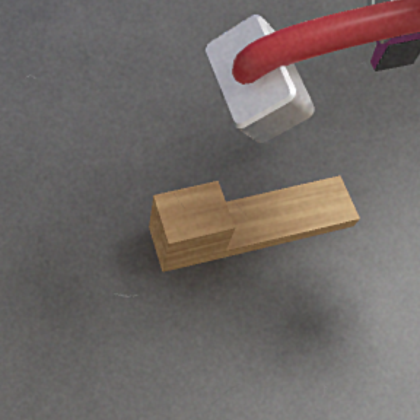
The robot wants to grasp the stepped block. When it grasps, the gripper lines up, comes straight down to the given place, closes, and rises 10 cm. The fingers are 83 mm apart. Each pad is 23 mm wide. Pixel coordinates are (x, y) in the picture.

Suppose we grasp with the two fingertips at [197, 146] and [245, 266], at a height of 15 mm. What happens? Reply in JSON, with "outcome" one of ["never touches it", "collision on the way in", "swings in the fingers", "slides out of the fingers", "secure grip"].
{"outcome": "secure grip"}
